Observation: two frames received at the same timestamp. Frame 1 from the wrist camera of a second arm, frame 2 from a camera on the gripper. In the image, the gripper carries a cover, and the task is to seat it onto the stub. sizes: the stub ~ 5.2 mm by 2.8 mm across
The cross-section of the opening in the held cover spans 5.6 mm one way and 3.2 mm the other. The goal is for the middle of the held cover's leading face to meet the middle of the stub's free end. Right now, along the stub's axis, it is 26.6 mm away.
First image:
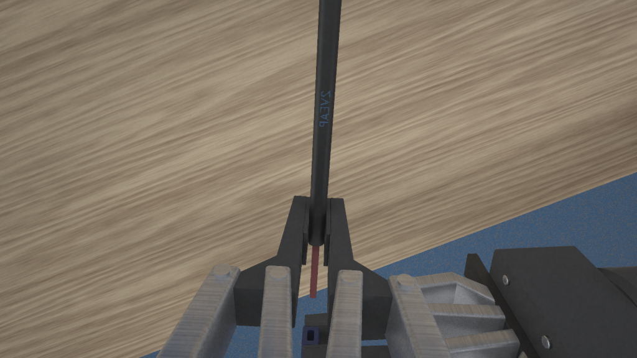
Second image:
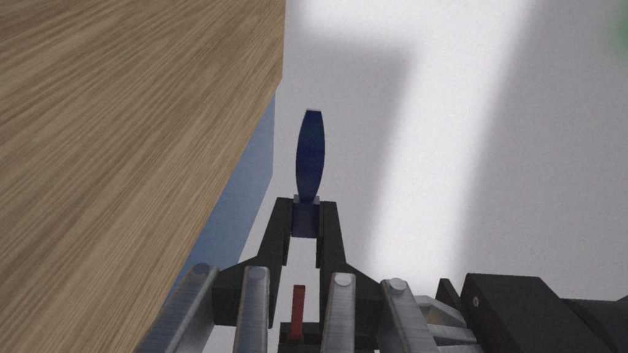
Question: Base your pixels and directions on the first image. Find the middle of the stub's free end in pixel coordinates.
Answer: (313,293)
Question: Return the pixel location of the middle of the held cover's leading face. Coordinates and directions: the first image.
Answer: (310,335)
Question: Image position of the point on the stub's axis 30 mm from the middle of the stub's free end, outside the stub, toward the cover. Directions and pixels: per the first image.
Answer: (310,340)
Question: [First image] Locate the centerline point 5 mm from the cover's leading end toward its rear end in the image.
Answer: (310,342)
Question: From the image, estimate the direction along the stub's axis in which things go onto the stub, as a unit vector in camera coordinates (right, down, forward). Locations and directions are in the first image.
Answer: [0.05, -0.88, -0.47]
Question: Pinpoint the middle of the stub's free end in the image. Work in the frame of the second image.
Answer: (299,286)
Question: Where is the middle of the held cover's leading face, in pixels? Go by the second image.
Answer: (303,233)
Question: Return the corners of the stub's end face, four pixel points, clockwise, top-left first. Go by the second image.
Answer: (293,284), (305,285), (305,289), (293,288)
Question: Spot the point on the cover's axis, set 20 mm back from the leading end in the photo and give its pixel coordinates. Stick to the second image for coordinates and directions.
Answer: (307,187)
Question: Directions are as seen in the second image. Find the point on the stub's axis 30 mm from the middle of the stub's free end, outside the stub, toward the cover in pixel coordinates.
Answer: (304,225)
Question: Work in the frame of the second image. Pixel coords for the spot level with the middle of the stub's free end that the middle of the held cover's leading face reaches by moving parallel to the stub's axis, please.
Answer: (299,286)
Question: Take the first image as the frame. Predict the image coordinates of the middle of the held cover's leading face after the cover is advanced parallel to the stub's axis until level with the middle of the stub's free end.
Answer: (313,293)
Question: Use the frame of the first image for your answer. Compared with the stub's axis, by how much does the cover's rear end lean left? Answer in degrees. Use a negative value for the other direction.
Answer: 0
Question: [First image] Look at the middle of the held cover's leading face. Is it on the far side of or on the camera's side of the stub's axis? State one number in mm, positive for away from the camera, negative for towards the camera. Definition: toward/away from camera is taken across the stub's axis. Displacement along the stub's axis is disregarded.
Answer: 0.0
